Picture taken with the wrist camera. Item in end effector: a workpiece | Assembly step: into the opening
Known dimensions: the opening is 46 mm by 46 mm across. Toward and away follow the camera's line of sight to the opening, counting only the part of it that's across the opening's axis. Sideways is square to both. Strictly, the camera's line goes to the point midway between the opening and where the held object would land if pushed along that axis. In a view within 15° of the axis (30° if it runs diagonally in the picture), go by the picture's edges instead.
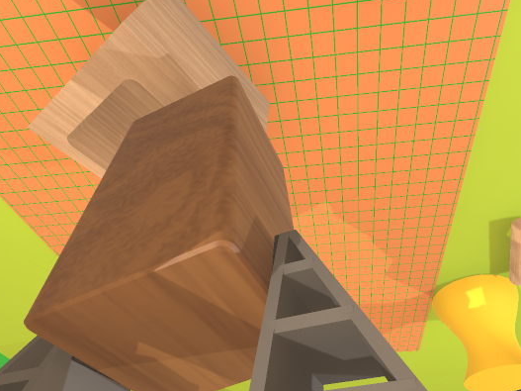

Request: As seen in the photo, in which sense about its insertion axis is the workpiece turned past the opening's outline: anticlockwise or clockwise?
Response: clockwise
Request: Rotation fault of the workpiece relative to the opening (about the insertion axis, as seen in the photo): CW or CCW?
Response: CW
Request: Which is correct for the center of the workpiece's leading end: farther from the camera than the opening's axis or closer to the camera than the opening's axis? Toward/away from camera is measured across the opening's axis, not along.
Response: closer
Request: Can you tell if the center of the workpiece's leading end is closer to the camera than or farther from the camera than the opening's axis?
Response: closer
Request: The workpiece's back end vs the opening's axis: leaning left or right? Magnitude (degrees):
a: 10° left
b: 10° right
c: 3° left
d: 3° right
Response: d
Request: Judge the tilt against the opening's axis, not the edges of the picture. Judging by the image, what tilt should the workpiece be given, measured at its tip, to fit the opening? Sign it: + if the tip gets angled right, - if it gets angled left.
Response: 3°
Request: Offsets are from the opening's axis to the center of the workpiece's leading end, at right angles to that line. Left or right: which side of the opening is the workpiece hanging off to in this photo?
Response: right
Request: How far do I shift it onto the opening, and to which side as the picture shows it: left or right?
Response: 23.1 mm to the left
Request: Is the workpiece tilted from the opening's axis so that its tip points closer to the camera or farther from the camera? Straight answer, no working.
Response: farther
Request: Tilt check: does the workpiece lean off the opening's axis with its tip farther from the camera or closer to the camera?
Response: farther
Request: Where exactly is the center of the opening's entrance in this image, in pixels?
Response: (145, 150)
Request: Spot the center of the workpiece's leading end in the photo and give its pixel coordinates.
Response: (212, 148)
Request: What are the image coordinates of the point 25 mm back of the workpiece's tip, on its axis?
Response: (208, 183)
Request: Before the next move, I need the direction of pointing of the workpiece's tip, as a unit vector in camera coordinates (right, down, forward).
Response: [-0.14, -0.63, 0.76]
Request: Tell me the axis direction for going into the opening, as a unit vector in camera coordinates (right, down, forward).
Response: [0.00, -0.72, 0.69]
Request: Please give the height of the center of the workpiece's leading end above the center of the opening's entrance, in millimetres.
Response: 9.8
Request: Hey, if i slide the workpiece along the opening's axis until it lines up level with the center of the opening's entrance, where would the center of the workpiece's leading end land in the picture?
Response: (217, 134)
